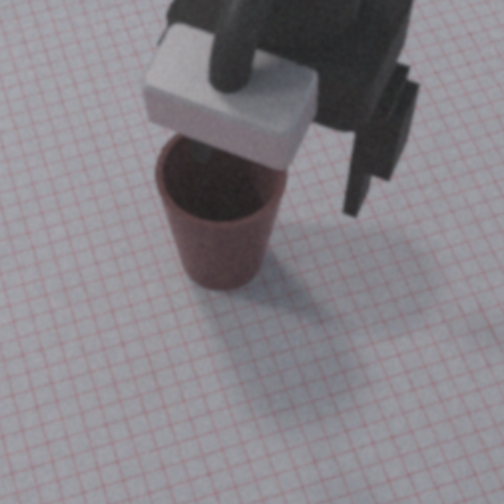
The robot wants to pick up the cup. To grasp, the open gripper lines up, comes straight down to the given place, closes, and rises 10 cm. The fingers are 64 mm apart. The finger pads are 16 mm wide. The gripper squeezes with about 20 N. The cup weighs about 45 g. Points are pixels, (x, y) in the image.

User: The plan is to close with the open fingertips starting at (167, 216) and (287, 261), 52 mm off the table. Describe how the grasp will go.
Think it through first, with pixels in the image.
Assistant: Way in: a finger hits the cup at (163, 185).
Answer: A finger hits the cup on the way in.
